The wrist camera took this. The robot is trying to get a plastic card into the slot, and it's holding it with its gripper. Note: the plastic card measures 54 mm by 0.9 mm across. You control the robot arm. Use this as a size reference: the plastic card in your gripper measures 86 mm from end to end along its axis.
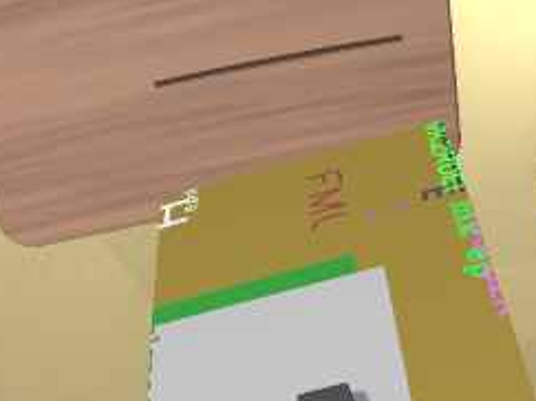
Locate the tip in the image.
(299, 160)
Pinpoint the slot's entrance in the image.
(277, 60)
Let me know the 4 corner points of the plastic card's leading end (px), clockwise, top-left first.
(168, 196), (434, 121), (435, 125), (170, 200)
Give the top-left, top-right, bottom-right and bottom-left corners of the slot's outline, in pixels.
(155, 81), (399, 34), (400, 42), (157, 88)
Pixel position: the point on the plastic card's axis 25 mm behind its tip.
(309, 252)
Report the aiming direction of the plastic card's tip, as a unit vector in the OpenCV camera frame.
[-0.10, -0.73, 0.68]
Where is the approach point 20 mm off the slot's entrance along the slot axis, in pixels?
(280, 105)
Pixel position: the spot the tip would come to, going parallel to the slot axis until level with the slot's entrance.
(289, 70)
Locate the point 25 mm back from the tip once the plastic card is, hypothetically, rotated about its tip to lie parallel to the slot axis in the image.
(308, 247)
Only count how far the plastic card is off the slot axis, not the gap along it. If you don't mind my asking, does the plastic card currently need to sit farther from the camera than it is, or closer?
closer
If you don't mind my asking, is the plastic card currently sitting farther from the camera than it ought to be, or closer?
farther
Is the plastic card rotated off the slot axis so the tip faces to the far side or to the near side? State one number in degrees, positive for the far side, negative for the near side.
-2
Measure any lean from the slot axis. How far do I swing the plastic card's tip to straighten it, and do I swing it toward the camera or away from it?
2°, away from the camera
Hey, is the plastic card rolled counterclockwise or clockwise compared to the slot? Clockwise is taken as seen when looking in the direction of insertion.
counterclockwise
